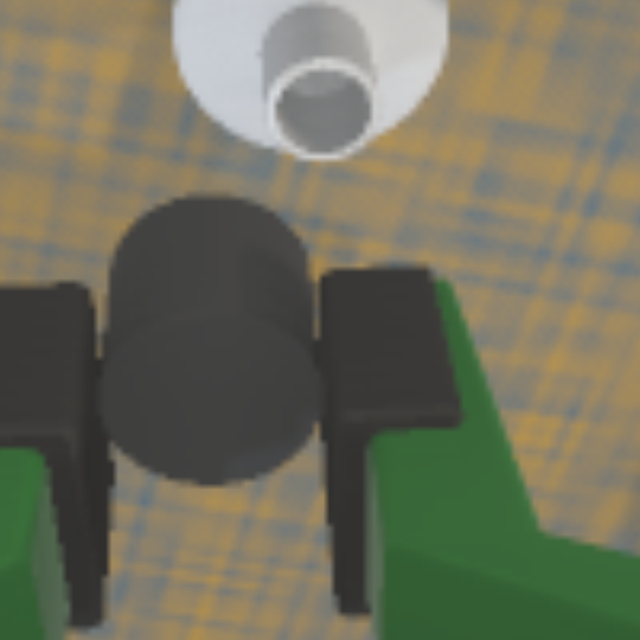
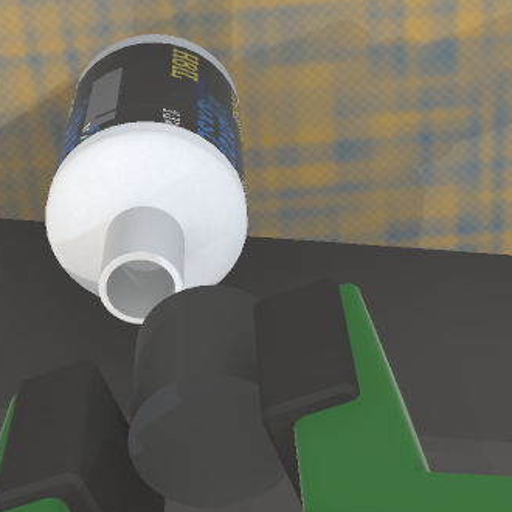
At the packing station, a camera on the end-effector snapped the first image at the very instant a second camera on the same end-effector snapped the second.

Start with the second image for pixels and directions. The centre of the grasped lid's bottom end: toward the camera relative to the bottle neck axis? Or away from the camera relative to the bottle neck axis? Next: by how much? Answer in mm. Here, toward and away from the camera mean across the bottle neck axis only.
Toward, 6.8 mm
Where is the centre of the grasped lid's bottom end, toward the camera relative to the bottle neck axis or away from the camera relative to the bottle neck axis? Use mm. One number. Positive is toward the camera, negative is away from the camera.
+6.8
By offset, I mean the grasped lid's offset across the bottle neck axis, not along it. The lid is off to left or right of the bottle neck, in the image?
Right
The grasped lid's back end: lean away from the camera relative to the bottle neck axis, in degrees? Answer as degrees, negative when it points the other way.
0
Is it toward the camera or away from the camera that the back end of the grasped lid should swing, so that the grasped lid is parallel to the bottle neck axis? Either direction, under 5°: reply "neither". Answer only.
neither
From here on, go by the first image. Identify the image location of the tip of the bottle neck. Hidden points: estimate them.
(323, 111)
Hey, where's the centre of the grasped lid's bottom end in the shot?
(210, 279)
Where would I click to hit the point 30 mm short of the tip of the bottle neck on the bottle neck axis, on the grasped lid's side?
(350, 304)
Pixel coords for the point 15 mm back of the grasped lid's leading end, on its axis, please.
(210, 397)
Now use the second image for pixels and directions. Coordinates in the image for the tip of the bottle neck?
(140, 289)
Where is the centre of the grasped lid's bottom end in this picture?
(211, 347)
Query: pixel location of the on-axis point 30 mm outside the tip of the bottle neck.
(127, 448)
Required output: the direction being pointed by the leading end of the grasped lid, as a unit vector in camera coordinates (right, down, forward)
[0.00, -0.47, 0.88]
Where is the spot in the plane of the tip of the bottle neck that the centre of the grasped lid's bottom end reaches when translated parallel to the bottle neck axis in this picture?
(210, 244)
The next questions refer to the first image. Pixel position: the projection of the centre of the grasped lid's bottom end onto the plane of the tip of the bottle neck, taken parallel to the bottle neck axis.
(209, 144)
